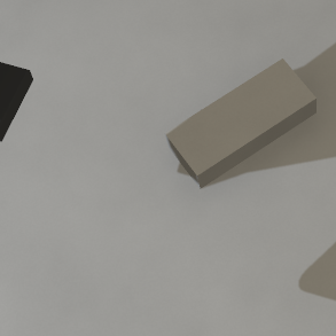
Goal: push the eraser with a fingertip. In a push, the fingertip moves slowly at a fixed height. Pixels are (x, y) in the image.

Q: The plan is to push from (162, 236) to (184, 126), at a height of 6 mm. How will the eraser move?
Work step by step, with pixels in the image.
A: In the image, it goes mostly up.
The center of mass is at (242, 122).
The push's line passes left of the center of mass.
Pushing up, left of the center of mass, turns it clockwise.
Answer: It slides, and turns clockwise by about 25° (seen from above).
